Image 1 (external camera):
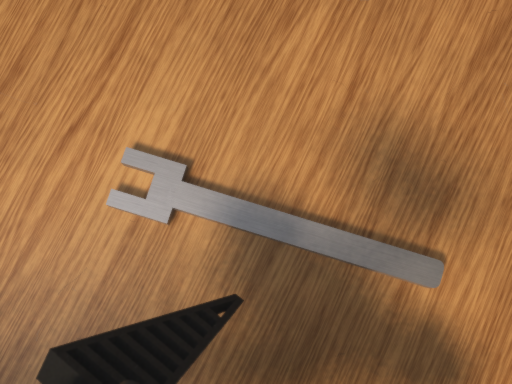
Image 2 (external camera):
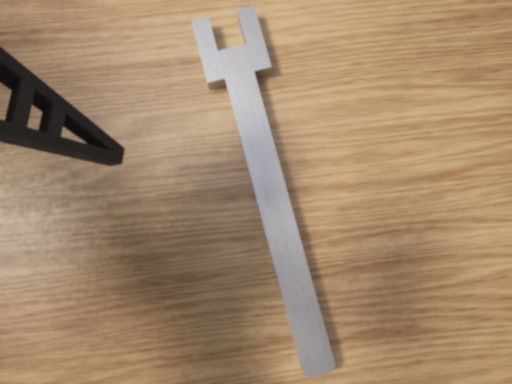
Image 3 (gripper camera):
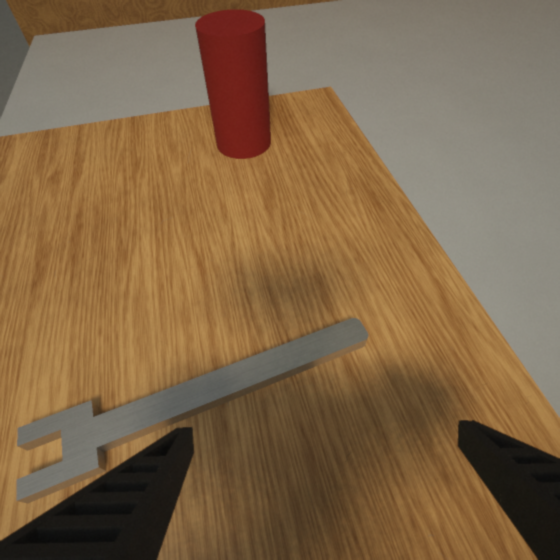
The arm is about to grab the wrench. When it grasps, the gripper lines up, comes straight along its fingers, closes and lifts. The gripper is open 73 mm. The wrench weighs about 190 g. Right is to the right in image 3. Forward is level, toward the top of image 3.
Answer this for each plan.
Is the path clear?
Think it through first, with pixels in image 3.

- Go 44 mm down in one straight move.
Path of the gripper's tip: (325, 436) to (317, 469)
Height above the table: 76 mm to 32 mm
Nothing is in the way.
Answer: Yes
